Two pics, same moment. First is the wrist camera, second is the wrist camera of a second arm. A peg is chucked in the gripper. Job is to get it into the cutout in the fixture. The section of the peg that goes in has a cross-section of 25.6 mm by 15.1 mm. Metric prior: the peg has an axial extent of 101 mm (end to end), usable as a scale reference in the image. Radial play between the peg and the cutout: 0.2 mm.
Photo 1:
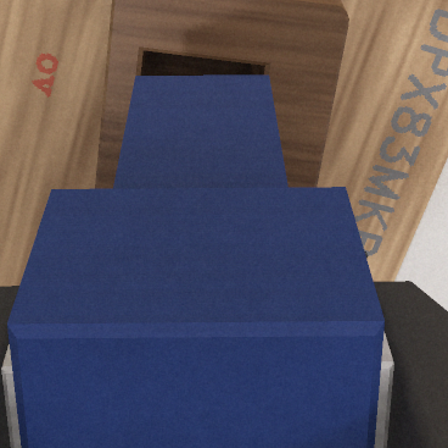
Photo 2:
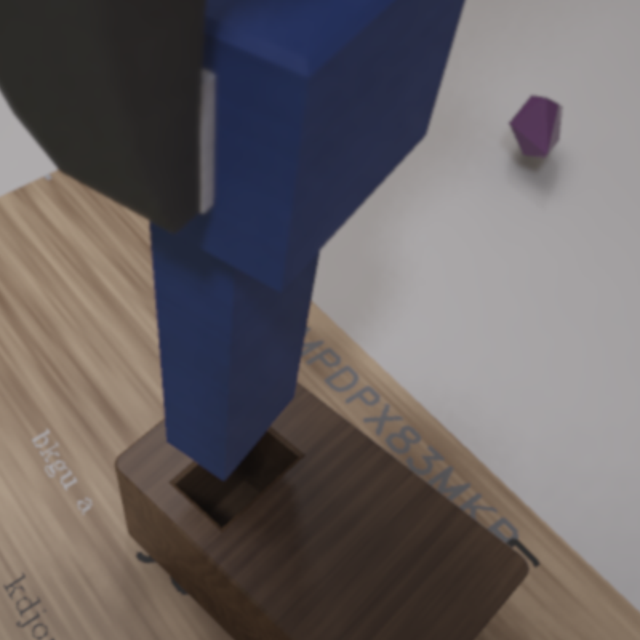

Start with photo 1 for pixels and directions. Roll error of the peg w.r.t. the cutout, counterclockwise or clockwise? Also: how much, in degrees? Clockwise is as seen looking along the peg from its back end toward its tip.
Counterclockwise, 7.9°

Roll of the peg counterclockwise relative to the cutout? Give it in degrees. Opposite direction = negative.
7.9

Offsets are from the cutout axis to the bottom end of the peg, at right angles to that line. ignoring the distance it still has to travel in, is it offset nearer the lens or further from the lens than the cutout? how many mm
nearer the lens, 2.9 mm

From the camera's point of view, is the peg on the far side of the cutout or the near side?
The near side

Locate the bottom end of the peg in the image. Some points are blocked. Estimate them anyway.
(202, 111)

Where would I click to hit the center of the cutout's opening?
(199, 93)

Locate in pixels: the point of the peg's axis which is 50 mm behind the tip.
(201, 234)

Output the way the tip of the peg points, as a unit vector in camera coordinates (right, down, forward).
[-0.01, -0.43, 0.90]

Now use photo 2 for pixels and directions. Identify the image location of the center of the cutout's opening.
(237, 468)

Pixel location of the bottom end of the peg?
(231, 420)

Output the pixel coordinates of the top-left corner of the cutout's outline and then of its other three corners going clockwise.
(174, 482), (251, 415), (299, 455), (222, 526)

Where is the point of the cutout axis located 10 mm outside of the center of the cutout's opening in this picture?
(239, 447)

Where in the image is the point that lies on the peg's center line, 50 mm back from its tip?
(240, 259)

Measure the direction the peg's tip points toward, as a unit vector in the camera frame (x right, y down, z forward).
[0.03, 0.55, 0.84]

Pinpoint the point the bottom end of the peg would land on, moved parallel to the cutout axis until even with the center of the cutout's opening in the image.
(228, 460)

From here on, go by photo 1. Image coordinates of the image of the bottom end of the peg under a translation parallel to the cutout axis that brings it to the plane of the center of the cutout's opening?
(202, 80)

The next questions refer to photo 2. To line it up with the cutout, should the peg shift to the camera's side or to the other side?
the camera's side

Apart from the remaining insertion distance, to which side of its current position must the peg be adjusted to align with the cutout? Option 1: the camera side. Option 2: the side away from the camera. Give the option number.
1
